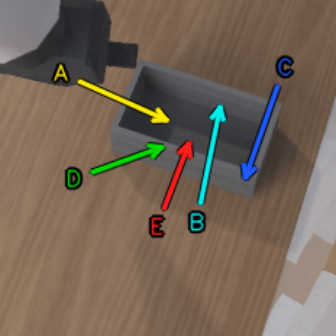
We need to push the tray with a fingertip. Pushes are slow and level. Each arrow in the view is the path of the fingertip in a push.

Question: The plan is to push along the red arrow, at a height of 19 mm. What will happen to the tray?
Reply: It slides along with almost no turn.
